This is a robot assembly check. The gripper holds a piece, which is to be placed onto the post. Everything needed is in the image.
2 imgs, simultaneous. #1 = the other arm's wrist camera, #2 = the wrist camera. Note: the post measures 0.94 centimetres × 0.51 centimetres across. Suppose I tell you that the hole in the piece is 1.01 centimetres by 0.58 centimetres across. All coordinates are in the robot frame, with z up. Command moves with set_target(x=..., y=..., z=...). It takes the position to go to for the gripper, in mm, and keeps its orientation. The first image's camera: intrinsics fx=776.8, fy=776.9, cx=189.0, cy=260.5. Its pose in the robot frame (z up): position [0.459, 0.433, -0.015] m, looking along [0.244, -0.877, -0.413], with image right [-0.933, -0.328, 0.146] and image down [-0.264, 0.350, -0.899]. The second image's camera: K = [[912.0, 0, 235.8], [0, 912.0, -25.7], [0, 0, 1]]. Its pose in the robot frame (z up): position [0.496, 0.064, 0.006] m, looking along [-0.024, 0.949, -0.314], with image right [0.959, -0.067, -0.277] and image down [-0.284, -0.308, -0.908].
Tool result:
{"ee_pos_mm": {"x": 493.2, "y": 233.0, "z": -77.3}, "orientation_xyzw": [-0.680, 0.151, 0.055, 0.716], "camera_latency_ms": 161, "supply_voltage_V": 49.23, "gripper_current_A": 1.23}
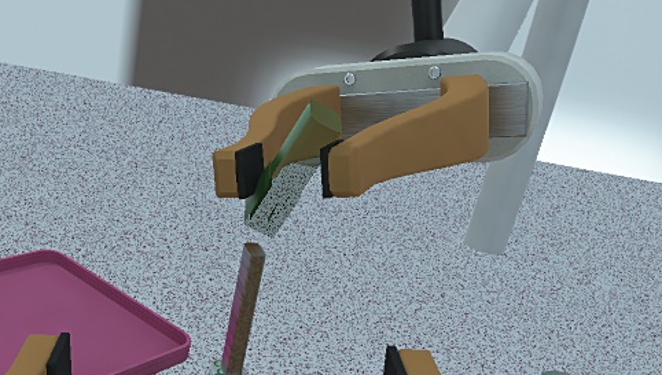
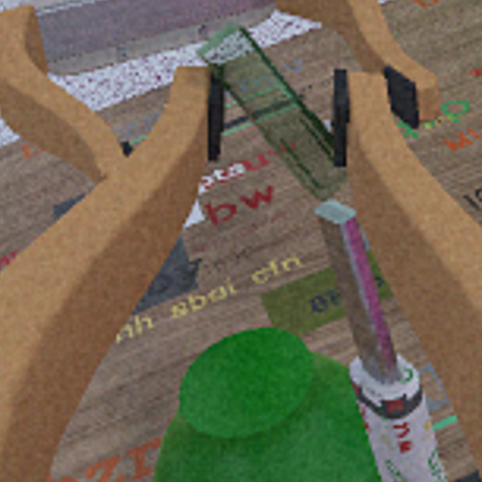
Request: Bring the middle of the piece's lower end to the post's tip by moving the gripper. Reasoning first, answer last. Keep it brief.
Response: Now at {"x": 493.2, "y": 233.0, "z": -77.3}
Move by {"x": -0.8, "y": 1.4, "z": -8.9}
x: 493.2 - 0.8 = 492.4
y: 233.0 + 1.4 = 234.4
z: -77.3 - 8.9 = -86.2
Final answer: set_target(x=492.4, y=234.4, z=-86.2)
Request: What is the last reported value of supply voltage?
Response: 49.23 V
